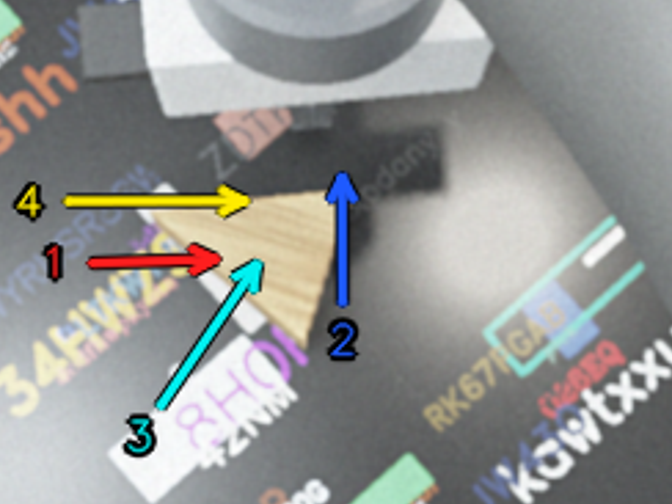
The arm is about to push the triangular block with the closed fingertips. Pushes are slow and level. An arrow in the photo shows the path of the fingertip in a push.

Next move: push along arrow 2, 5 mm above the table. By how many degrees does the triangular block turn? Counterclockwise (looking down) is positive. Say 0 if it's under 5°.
15

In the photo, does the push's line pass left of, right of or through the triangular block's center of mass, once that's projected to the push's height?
Right of it

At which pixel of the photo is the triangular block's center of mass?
(267, 254)

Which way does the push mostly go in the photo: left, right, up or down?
up

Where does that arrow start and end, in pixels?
From (342, 302) to (342, 177)
